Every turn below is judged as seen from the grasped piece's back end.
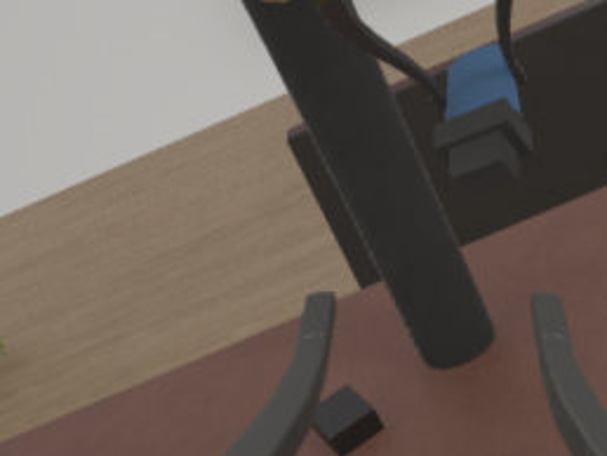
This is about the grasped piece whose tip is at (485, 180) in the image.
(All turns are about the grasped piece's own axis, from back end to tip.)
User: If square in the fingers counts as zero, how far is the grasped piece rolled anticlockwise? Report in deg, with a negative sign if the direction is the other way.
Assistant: -5.9
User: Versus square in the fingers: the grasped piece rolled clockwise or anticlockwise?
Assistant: Clockwise
